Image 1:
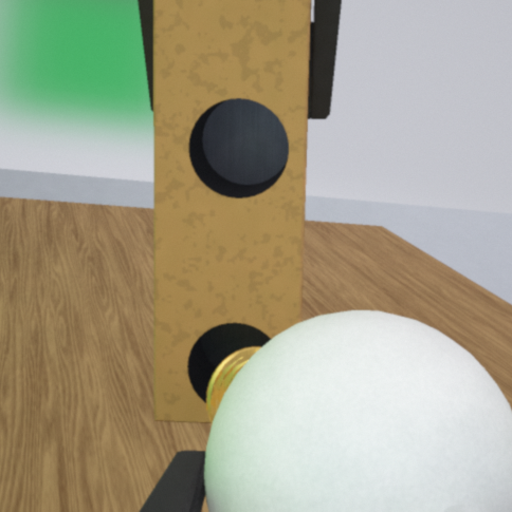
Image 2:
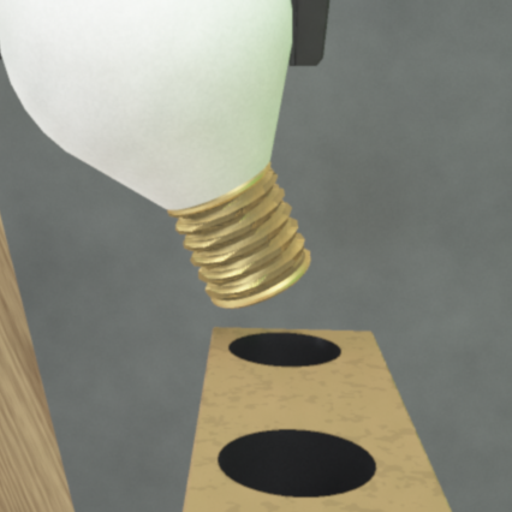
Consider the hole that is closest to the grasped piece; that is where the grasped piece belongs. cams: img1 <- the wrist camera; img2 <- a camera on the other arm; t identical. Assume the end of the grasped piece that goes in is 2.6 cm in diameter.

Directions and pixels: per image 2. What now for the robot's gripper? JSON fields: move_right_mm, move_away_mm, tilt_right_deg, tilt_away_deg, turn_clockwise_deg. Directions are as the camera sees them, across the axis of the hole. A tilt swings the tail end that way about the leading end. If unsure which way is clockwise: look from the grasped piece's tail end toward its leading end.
{"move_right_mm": 6.0, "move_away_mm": 0.0, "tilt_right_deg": 24, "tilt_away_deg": 11, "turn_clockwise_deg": 0}

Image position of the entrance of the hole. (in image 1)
x=235, y=368

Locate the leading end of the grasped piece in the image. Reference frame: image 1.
x=251, y=394

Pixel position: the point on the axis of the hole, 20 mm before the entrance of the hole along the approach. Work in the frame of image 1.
x=227, y=398

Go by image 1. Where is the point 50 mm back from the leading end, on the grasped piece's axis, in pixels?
x=338, y=453

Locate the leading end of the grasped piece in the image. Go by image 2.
x=261, y=280

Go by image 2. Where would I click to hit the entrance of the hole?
x=284, y=348

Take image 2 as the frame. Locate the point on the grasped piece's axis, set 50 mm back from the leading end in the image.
x=168, y=76

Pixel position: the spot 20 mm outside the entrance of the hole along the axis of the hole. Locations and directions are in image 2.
x=288, y=266

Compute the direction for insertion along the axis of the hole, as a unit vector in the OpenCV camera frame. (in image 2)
[-0.02, 0.95, 0.32]

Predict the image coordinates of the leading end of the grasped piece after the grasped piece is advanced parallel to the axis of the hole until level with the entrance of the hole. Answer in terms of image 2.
x=259, y=347

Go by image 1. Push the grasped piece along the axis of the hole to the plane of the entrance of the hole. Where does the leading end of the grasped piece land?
x=256, y=370
